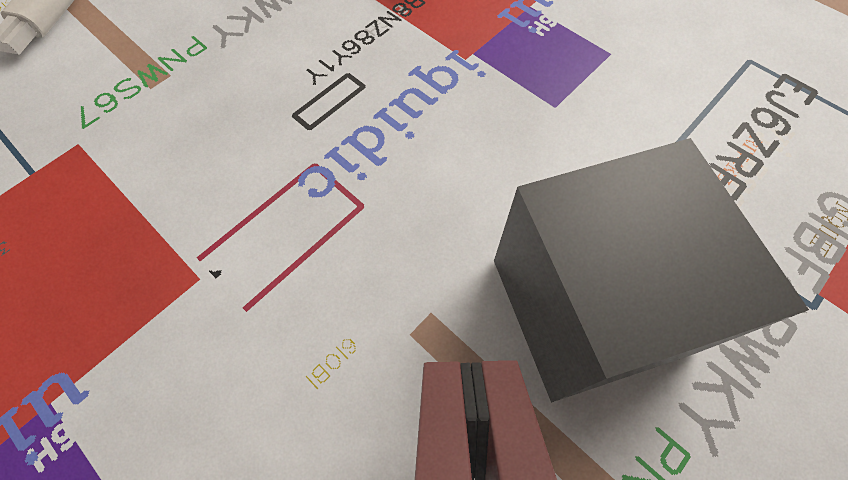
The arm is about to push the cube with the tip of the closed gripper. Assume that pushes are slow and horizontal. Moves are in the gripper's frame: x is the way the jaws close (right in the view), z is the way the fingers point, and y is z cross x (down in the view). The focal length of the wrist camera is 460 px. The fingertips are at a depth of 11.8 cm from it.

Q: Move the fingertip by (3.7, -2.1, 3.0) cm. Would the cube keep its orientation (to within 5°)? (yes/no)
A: no

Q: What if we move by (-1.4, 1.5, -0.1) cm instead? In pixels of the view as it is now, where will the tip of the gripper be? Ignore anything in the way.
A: (418, 434)

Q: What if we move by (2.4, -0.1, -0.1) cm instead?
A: (563, 392)

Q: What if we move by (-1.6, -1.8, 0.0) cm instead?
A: (402, 340)

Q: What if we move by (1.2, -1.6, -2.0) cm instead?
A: (537, 415)

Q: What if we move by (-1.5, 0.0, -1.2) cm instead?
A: (411, 436)

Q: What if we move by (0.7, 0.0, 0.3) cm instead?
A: (495, 383)

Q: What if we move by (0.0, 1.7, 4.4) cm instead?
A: (457, 331)
